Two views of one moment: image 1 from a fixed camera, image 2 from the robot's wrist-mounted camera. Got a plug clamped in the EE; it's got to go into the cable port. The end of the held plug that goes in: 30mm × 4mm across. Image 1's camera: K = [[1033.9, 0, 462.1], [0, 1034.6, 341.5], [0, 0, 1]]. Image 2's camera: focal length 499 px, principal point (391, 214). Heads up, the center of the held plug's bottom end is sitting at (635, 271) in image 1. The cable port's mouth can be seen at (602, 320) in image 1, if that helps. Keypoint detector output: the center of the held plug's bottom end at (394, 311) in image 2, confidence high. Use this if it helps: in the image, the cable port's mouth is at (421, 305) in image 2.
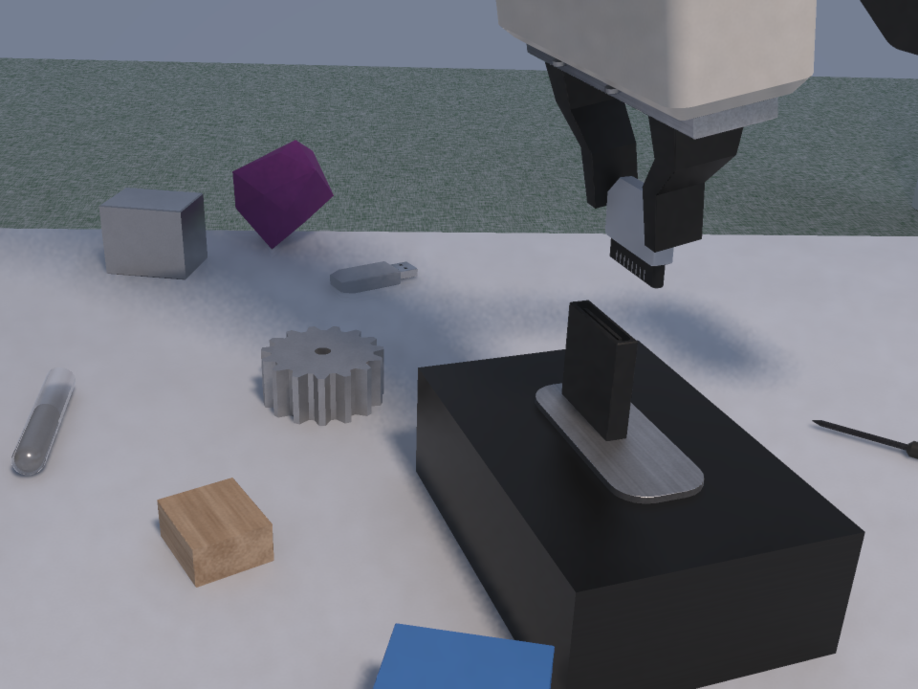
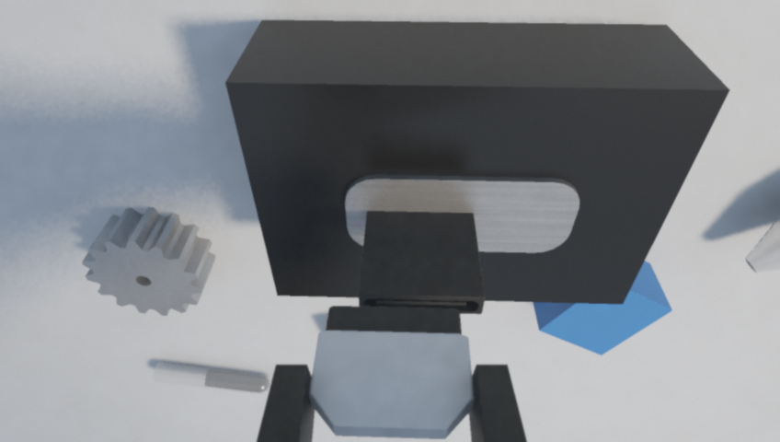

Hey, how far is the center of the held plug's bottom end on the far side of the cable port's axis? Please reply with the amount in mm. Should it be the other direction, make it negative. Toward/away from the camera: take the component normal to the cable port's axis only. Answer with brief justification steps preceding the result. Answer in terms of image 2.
Image 2: leading end at (394, 311), cable port at (421, 305)
Image 1: leading end at (635, 271), cable port at (602, 320)
Let g be the gap along the axis, d the offset away from image 2's camera, and s the offset to the right in image 2
s ≈ -6.6 mm
In image 2 it looks 1.4 mm out along the axis: 0.79 g + 0.61 d + 0.02 s = 1.4
In image 1 it looks 16.4 mm out along the axis: 0.92 g - 0.2 d - 0.34 s = 16.4
Solving: g = 12.4 mm, d = -13.6 mm
So: -13.6
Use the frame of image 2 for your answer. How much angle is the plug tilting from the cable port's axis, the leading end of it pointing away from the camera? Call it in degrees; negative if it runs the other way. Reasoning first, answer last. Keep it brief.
If it were straight, the plug would be seen about 53° from end-on
It's seen about 55° from end-on
Its rear end leans 55 - 53 = 2° farther from the camera, so its leading end points closer to the camera
So: -2
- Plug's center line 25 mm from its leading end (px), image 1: (641, 194)
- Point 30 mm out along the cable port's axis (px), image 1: (611, 227)
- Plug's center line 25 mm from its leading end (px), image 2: (390, 420)
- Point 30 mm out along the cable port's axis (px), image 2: (422, 414)
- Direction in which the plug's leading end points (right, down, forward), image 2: [0.03, -0.70, 0.72]
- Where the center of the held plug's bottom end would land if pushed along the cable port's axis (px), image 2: (395, 270)
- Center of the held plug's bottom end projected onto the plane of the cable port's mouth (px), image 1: (631, 307)
